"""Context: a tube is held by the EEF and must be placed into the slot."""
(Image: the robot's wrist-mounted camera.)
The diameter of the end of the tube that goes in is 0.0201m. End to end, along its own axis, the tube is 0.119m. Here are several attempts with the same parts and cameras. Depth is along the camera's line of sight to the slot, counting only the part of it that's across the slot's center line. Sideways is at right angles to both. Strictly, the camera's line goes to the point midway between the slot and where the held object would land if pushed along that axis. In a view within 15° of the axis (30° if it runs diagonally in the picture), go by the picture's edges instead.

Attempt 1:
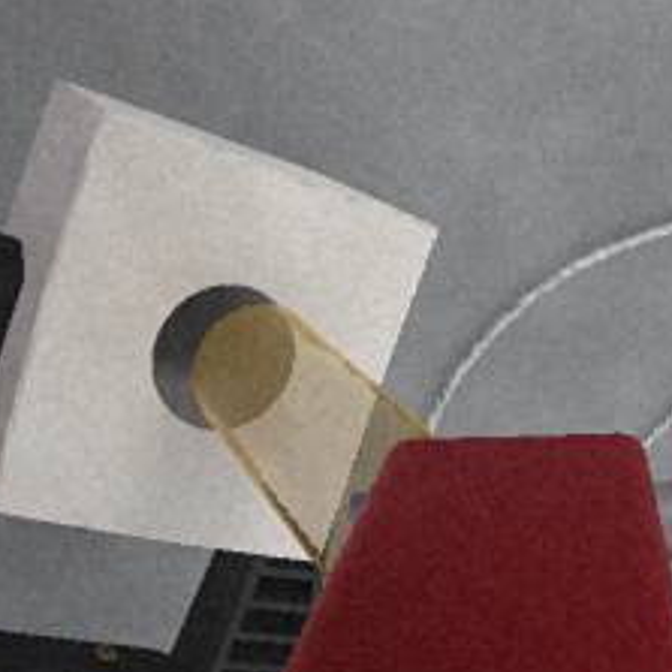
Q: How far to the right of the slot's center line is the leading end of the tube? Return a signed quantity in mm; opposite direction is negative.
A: 2.9

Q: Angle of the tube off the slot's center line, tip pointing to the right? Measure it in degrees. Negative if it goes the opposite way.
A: 0

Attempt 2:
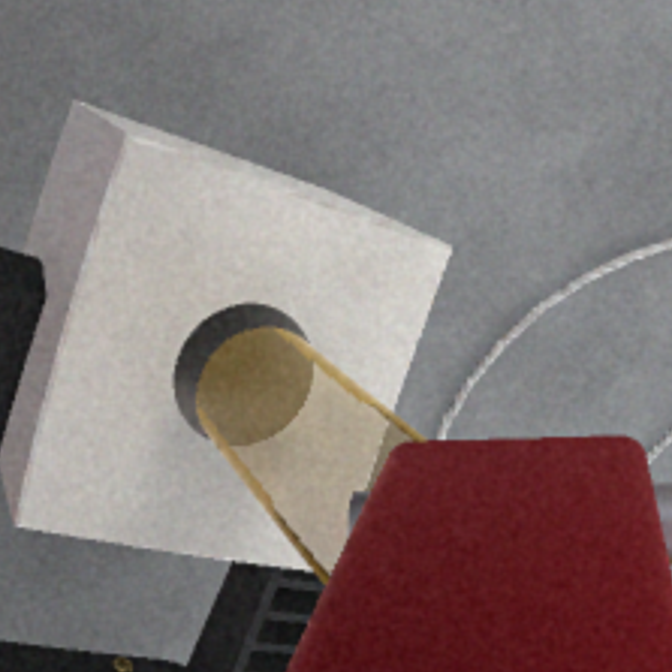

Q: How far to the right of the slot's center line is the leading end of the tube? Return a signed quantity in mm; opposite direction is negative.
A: 0.0

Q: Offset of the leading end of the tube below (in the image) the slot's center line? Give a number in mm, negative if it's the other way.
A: 0.0

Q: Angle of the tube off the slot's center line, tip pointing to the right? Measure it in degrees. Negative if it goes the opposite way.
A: 0

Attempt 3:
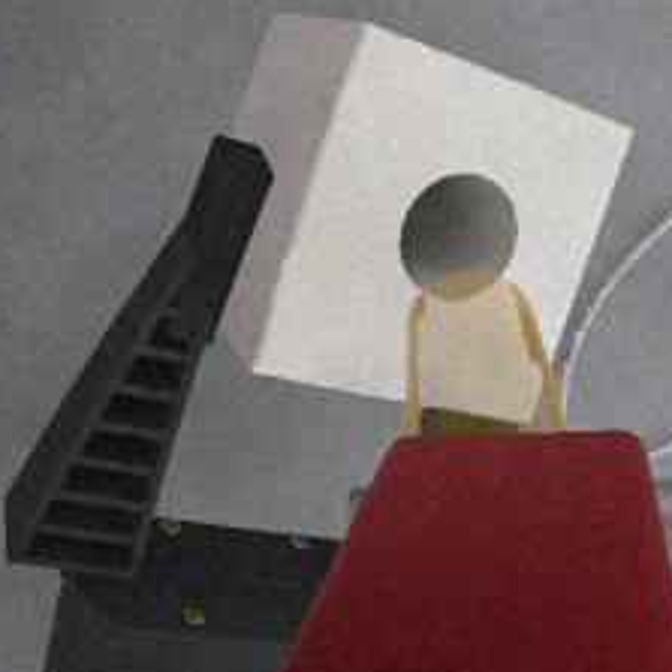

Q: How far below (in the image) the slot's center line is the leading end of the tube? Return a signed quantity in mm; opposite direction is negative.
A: 11.9

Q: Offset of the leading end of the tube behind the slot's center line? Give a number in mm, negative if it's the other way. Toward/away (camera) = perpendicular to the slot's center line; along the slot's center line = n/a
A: -3.2

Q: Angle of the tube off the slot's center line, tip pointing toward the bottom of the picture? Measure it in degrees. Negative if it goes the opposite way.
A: -16

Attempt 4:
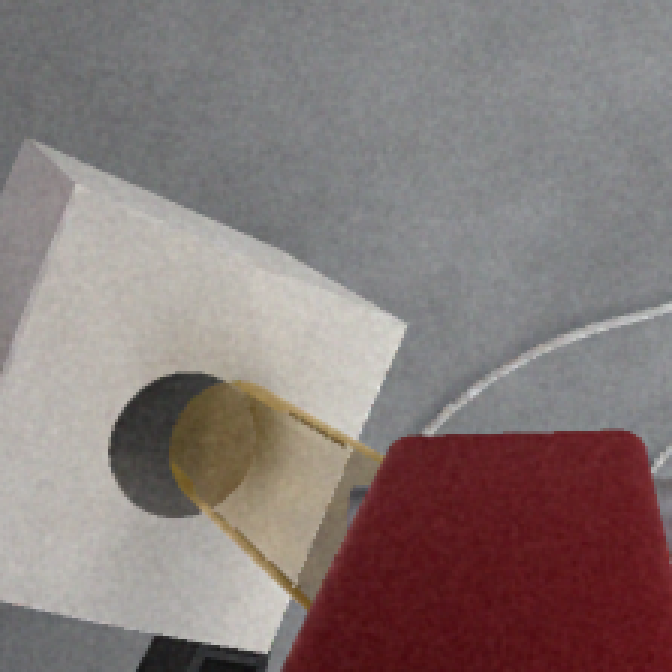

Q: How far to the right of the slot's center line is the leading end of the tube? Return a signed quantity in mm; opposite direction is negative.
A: 6.8

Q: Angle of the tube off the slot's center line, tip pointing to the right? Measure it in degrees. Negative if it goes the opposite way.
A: -3

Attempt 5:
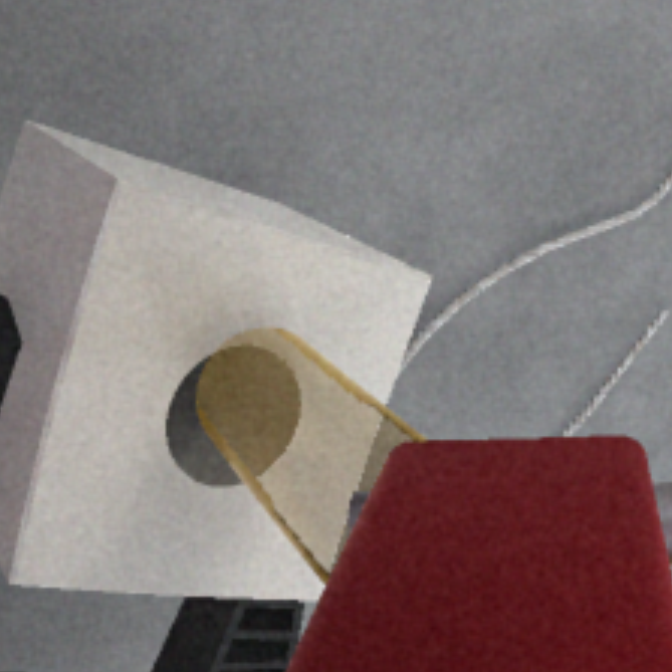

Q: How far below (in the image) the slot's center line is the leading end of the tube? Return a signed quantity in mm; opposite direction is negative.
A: -5.4

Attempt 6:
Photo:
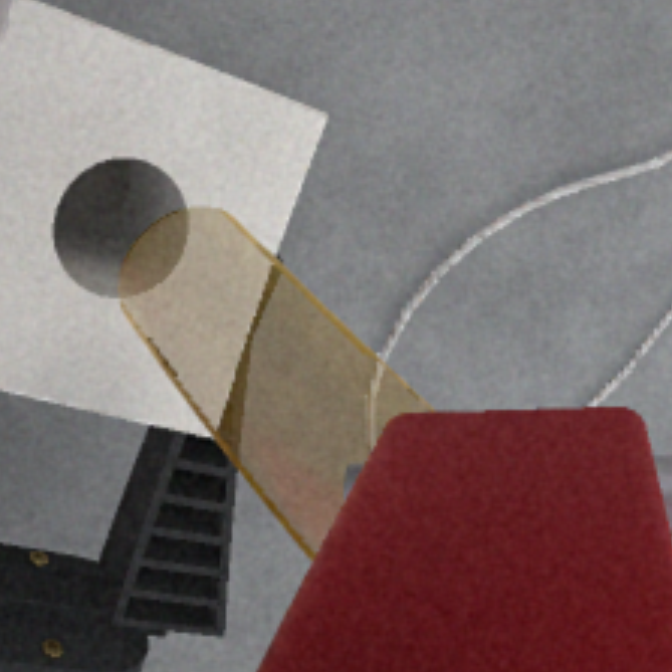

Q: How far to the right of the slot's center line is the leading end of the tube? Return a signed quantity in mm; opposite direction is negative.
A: 3.1

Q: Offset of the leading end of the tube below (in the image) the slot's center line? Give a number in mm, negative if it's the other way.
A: 0.0

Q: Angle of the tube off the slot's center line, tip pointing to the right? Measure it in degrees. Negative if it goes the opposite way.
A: -8

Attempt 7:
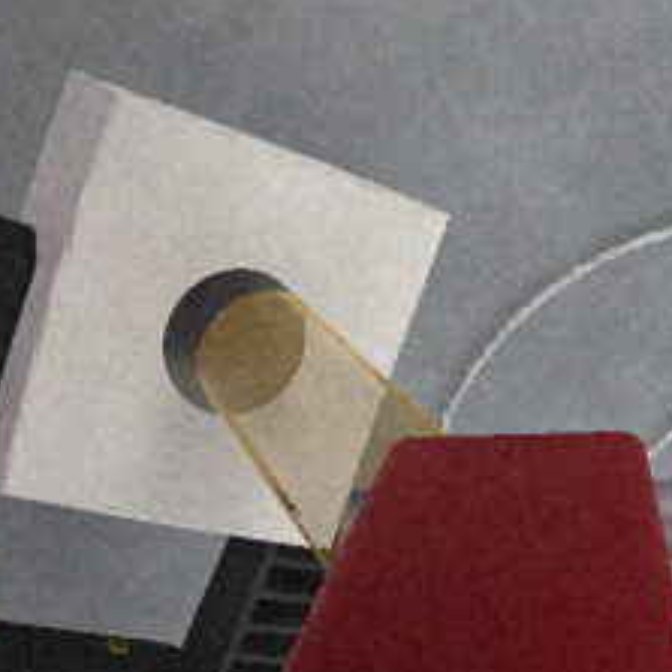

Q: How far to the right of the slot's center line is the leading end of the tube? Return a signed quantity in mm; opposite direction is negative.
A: 1.9

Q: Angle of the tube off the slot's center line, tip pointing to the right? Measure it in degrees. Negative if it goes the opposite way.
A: 0

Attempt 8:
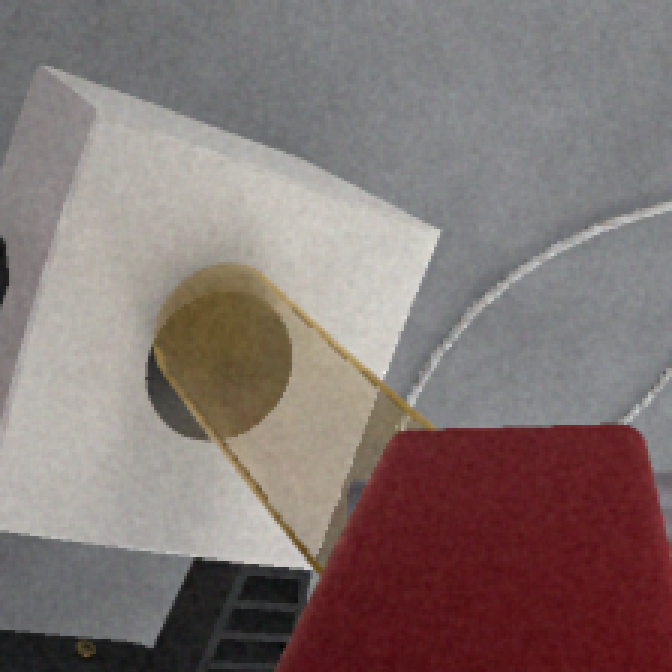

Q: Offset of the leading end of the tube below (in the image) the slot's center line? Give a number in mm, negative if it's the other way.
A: -6.6

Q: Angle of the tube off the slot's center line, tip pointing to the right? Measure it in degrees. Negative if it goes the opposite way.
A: -2
